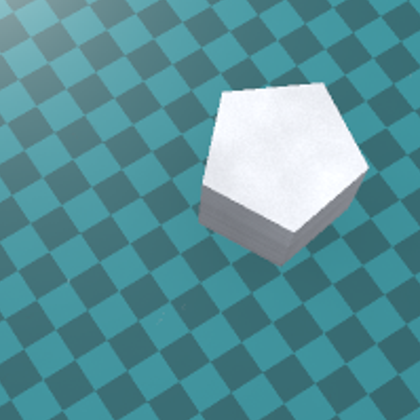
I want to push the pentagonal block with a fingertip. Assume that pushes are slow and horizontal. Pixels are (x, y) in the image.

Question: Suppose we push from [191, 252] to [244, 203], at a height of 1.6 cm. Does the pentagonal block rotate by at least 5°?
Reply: No.
